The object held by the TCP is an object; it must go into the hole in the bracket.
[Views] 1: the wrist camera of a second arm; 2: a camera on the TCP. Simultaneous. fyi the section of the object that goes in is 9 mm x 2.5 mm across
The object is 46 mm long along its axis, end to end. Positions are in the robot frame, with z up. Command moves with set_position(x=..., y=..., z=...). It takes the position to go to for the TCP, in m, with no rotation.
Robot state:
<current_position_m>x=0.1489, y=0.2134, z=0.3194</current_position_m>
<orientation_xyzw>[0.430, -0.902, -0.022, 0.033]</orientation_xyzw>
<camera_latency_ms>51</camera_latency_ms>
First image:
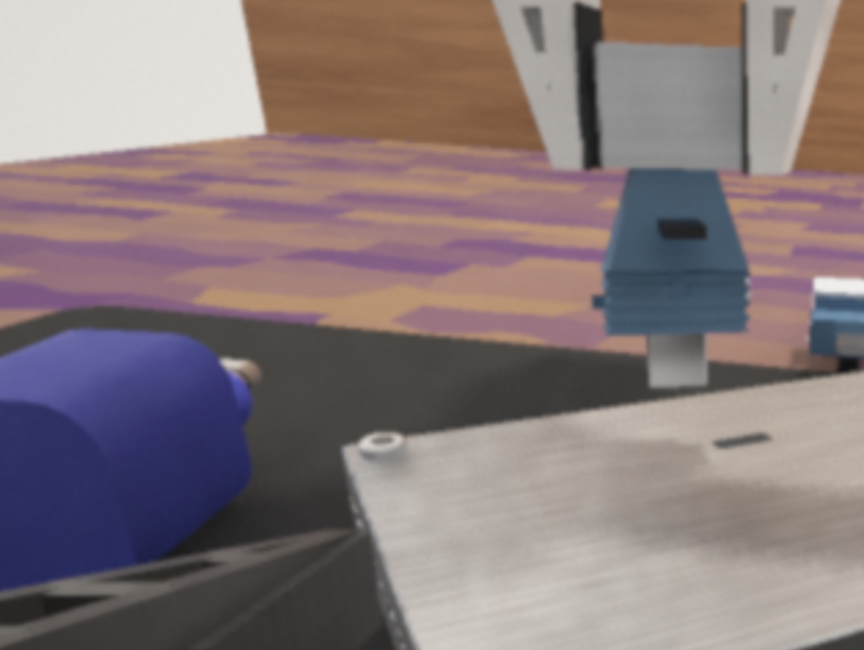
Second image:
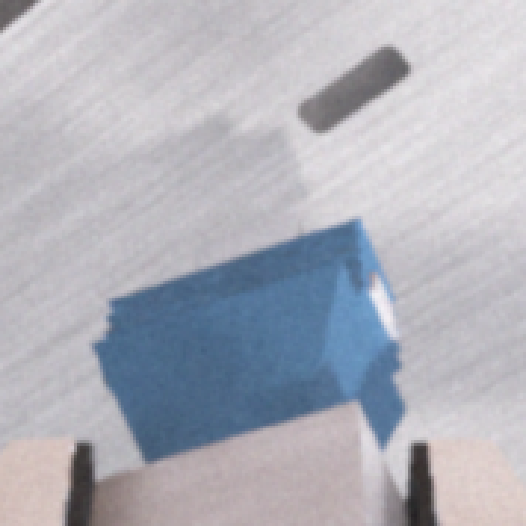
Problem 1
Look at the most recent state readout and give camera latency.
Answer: 51 ms
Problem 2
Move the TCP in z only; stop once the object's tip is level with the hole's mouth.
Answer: set_position(x=0.1489, y=0.2134, z=0.3084)
